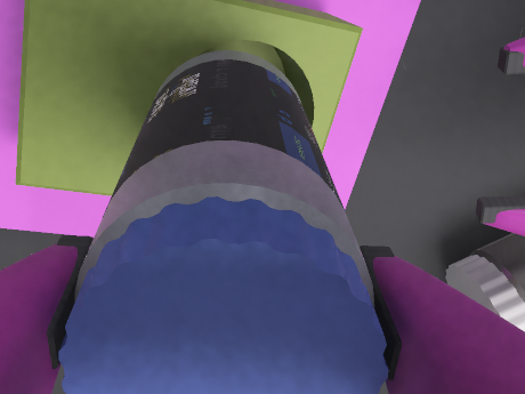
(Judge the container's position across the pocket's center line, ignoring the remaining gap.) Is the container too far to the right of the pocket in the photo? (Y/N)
N
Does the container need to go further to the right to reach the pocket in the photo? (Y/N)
Y
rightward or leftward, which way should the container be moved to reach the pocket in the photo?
rightward
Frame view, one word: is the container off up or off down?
up
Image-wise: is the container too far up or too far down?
Too far up
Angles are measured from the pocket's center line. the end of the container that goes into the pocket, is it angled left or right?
right
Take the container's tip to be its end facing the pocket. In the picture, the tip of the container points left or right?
right
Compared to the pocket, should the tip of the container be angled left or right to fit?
Left.
